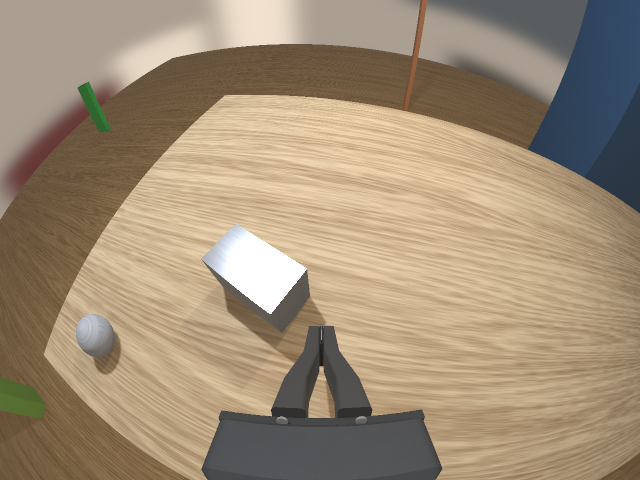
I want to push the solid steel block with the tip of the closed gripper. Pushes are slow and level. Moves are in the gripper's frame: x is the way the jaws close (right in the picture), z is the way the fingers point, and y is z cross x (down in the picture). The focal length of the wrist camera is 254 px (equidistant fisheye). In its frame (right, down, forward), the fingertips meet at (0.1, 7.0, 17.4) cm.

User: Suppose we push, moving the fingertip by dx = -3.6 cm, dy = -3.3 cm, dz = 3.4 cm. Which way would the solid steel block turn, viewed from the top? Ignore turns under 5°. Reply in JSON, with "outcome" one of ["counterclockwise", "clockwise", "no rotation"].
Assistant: {"outcome": "counterclockwise"}

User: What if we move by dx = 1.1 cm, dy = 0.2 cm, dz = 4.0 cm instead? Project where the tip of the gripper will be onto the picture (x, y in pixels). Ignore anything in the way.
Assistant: (333, 314)
